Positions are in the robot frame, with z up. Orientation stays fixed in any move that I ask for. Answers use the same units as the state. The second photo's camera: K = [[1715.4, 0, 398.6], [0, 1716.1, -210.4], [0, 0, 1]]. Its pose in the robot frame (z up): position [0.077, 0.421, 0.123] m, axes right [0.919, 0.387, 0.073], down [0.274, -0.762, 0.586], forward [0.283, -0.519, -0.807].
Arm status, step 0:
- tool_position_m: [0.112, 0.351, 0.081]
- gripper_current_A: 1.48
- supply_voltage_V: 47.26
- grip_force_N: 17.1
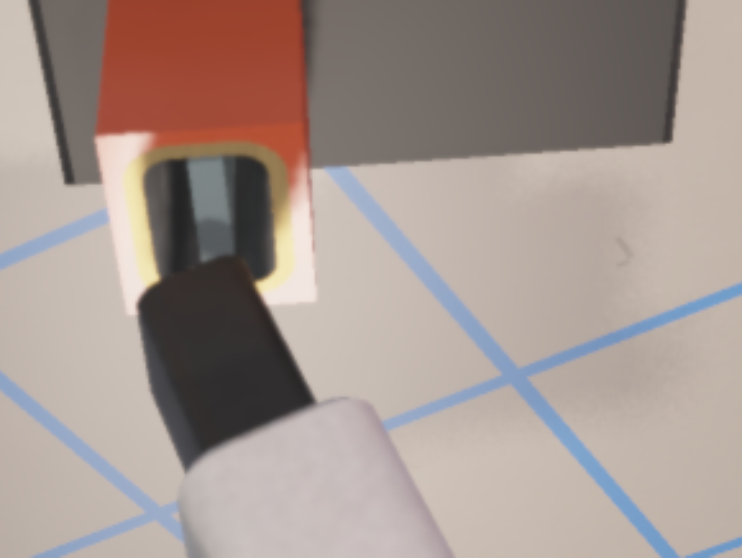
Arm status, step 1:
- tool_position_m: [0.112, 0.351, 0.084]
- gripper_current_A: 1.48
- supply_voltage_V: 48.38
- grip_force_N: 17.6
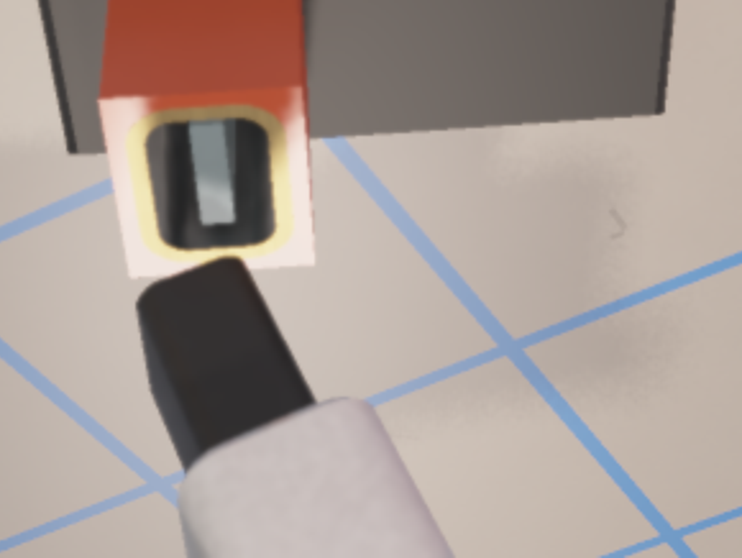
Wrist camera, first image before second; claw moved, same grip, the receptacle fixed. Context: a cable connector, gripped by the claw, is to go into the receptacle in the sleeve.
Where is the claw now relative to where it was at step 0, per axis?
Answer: [0.000, 0.000, 0.003]
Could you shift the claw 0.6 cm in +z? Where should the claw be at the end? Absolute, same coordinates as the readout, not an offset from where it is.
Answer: [0.112, 0.351, 0.090]
